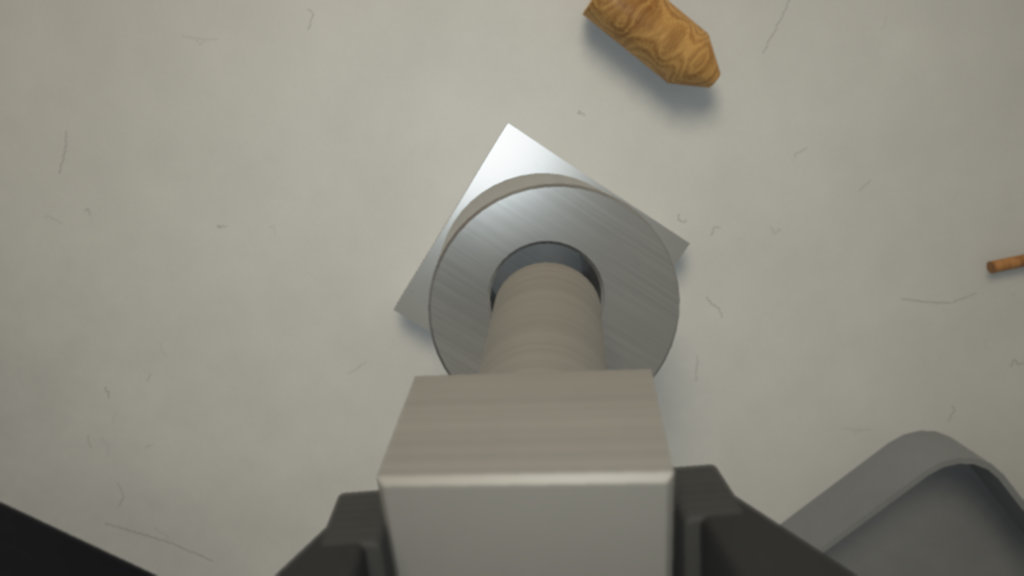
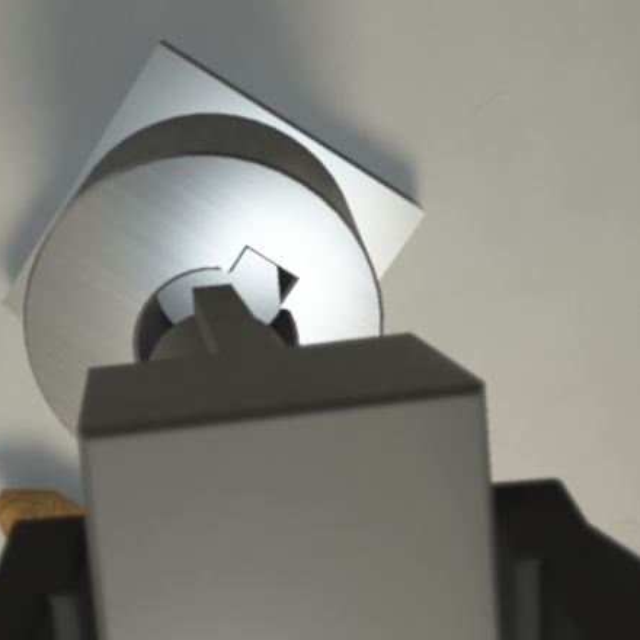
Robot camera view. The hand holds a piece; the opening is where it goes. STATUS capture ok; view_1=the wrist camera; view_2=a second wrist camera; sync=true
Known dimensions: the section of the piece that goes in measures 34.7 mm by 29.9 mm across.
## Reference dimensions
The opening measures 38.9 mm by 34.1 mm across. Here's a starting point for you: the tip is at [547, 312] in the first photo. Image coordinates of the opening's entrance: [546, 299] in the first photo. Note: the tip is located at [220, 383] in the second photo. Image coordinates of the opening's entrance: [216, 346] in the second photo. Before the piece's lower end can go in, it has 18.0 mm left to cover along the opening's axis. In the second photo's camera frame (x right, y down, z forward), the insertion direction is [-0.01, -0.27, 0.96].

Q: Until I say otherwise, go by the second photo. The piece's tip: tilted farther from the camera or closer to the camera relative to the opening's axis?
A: Farther

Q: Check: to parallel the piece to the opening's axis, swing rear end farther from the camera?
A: Yes

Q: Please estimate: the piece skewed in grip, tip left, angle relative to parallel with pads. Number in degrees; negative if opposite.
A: 6

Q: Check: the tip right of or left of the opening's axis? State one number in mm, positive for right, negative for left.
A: 1.3

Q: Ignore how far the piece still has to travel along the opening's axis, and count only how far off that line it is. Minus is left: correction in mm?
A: -1.3 mm

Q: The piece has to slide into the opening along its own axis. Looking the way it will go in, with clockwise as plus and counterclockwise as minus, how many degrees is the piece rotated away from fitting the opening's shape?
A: -37°

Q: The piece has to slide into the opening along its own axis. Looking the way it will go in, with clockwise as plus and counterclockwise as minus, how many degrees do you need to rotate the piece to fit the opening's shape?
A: +37°

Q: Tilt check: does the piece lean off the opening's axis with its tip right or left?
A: Left

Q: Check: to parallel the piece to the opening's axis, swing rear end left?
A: Yes

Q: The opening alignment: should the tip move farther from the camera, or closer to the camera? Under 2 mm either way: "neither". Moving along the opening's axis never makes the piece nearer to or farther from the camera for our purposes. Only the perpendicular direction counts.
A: neither

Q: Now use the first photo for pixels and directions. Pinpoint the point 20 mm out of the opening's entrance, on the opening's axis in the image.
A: [552, 316]

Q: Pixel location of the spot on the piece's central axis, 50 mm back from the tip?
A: [541, 411]

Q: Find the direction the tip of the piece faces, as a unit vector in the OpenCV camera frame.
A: [0.08, -0.41, 0.91]

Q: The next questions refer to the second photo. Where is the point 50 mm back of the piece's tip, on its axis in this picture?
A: [249, 460]

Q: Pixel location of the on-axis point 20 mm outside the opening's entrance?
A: [213, 384]

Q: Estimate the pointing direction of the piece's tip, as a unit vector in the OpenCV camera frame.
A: [-0.12, -0.09, 0.99]

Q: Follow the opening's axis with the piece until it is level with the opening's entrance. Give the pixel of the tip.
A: [222, 349]

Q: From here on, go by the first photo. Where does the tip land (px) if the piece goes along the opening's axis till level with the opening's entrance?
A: [541, 297]

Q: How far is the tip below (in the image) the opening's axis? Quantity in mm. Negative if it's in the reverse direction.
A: -0.6

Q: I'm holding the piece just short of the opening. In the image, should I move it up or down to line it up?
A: down
